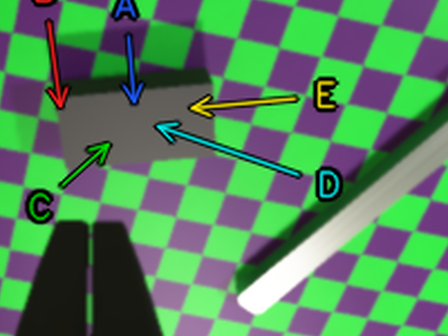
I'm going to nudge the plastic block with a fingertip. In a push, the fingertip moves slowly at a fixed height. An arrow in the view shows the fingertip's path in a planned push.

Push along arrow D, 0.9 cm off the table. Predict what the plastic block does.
It slides along with almost no turn.

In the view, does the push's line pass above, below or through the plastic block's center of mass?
Through it

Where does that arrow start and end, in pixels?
From (298, 174) to (158, 126)
